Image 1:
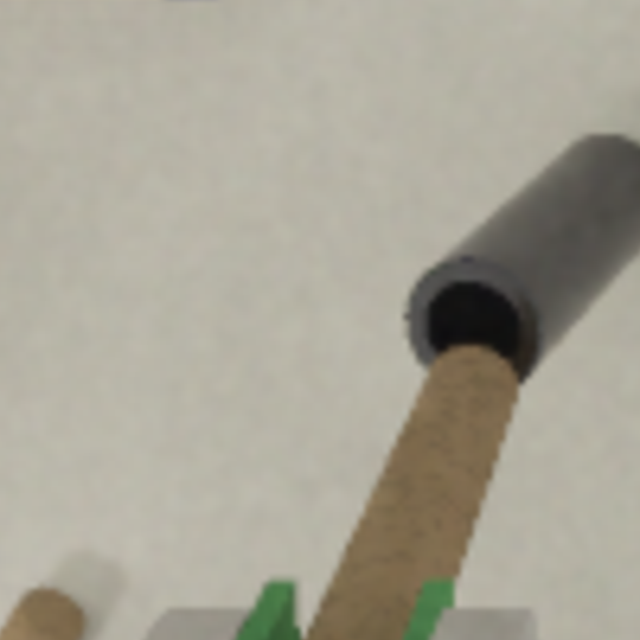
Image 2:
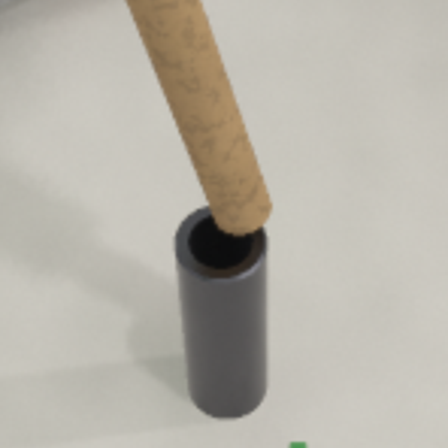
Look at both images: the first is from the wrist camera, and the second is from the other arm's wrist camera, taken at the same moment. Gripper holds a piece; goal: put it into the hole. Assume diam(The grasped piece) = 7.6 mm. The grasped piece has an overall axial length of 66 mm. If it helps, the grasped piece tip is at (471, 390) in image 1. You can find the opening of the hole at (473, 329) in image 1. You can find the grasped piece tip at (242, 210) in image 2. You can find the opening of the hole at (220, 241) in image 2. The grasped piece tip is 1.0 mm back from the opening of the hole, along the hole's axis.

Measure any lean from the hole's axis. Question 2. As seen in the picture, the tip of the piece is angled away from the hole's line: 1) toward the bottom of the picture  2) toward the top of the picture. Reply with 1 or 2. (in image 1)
1
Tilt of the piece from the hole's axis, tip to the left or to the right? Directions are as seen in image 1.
left
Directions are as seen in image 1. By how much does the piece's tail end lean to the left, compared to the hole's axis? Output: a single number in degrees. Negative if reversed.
-12.2
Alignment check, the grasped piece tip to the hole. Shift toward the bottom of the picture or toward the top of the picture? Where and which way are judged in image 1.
up
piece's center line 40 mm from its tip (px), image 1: (399, 572)
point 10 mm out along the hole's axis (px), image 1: (431, 371)
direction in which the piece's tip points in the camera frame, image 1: [0.00, -0.29, 0.96]
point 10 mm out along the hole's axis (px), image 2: (218, 197)
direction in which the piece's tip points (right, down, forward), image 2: [0.17, 0.53, 0.83]
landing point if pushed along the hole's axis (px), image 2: (243, 214)
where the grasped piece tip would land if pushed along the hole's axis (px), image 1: (475, 386)
